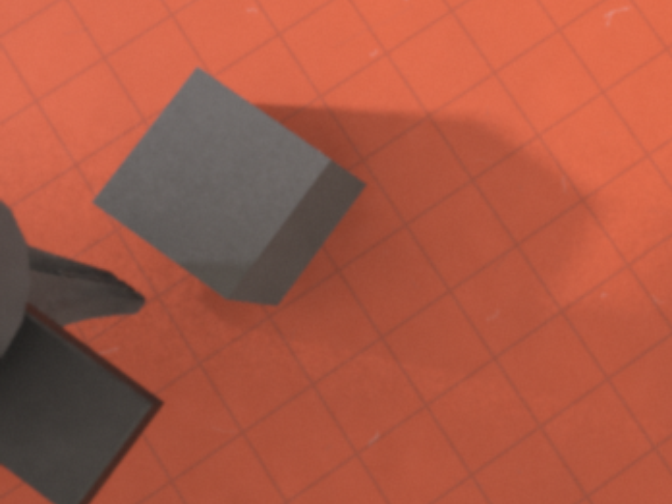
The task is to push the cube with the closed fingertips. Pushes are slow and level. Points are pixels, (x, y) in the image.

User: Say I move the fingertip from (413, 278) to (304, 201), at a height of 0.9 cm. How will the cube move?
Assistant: It slides, and turns counterclockwise by about 15° (seen from above).

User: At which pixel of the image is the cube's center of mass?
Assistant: (239, 192)

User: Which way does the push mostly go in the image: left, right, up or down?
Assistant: left
